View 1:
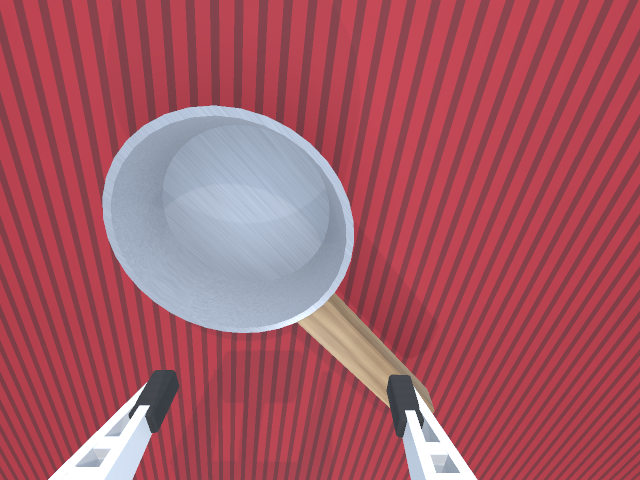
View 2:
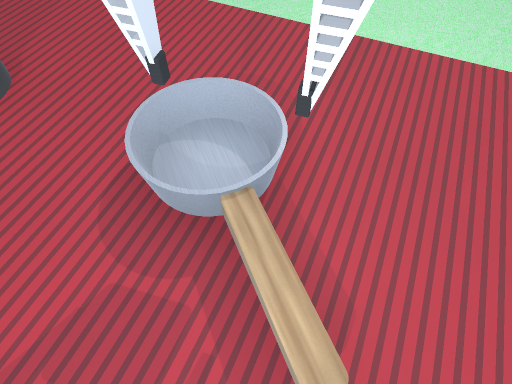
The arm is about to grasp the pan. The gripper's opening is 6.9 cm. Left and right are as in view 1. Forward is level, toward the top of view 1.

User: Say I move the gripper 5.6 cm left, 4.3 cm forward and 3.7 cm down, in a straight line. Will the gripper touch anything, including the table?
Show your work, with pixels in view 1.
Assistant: Path of the gripper's tip: (283, 380) to (138, 217)
Height above the table: 9.2 cm to 5.5 cm
Nothing is in the way.
Answer: No

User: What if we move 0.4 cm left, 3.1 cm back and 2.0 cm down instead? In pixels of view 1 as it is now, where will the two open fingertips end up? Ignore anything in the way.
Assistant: (204, 388) and (363, 391)

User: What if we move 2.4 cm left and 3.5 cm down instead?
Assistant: (155, 308) and (315, 311)

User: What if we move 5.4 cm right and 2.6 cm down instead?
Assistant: (339, 323) and (508, 327)

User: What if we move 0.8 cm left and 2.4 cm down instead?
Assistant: (183, 326) and (355, 330)

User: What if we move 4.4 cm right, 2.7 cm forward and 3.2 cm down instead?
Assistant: (314, 259) and (493, 263)

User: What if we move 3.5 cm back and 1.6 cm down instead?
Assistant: (210, 402) and (372, 405)

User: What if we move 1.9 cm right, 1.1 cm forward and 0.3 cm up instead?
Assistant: (230, 361) and (455, 366)

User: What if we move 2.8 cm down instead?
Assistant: (206, 320) and (374, 324)
